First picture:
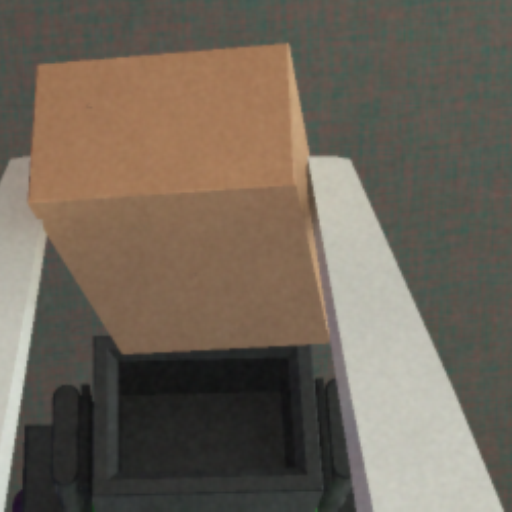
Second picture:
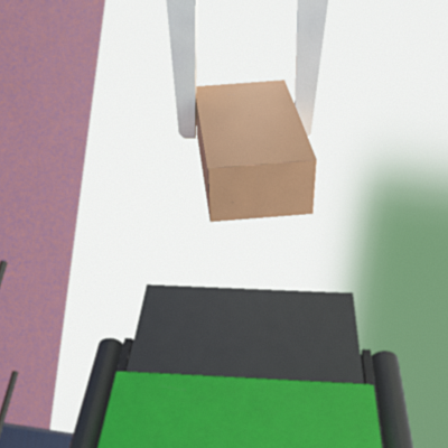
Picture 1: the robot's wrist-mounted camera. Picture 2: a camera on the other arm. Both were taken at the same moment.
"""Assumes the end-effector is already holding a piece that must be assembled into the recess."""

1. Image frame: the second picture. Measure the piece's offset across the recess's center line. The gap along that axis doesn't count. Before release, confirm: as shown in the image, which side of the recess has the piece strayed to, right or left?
Right
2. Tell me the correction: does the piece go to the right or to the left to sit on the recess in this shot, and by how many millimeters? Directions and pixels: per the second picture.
To the left, 2 millimeters
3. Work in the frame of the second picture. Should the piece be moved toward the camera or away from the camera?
toward the camera
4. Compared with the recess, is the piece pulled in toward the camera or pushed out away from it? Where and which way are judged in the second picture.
Pushed out
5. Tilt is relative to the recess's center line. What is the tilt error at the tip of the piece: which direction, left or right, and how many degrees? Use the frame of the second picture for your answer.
Right, 9°
